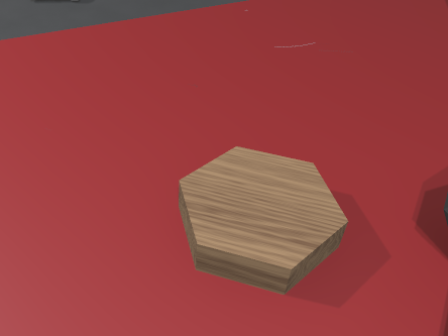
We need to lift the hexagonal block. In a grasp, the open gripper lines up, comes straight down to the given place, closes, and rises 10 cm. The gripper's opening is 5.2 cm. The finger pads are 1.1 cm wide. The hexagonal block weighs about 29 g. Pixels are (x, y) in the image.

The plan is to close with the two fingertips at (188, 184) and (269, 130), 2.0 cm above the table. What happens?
The fingers miss it, and close on air.
